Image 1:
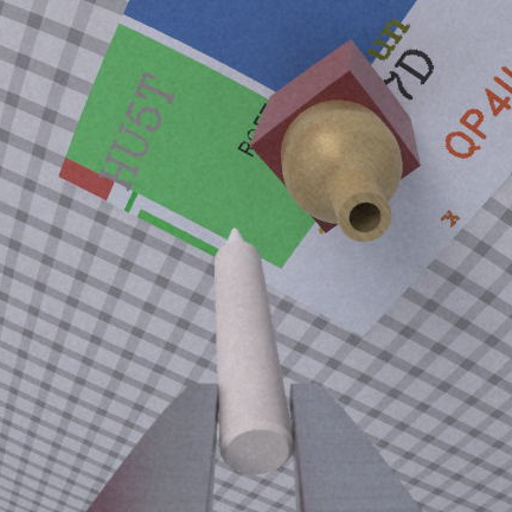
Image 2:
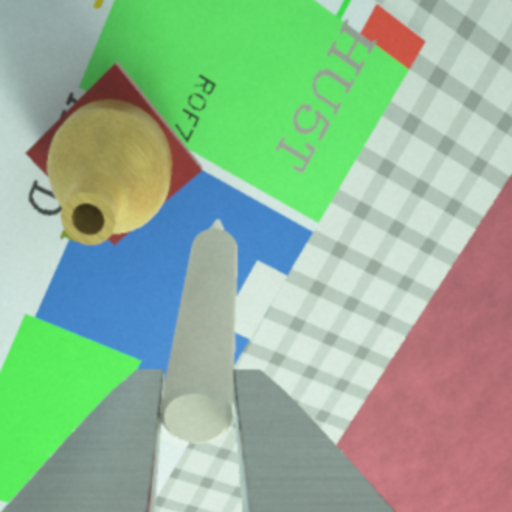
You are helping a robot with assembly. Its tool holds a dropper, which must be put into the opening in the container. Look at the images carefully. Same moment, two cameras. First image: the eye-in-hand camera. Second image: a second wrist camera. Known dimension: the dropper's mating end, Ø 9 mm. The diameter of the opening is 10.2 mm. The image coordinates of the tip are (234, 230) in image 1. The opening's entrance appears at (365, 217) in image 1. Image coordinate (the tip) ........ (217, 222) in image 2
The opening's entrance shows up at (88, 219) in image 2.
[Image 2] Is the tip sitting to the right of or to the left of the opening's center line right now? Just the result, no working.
right
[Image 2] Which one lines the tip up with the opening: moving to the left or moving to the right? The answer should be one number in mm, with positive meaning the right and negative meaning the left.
-39
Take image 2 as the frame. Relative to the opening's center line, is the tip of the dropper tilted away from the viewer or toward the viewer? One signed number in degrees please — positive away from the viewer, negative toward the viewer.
-1
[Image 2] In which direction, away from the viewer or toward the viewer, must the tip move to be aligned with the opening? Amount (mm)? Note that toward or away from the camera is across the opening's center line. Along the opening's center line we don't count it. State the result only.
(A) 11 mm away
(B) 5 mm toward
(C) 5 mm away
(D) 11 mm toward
A
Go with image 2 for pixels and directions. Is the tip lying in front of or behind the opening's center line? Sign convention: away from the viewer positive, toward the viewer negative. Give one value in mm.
-11
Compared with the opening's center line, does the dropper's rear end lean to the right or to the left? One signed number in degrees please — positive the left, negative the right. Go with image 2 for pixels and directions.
4
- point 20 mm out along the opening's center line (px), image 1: (376, 244)
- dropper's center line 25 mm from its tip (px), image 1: (238, 267)
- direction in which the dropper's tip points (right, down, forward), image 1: [-0.07, -0.57, 0.82]
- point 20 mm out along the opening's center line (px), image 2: (77, 243)
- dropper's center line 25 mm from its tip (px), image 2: (214, 255)
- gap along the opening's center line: 7 mm
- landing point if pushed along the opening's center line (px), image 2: (217, 214)
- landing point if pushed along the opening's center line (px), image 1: (235, 221)
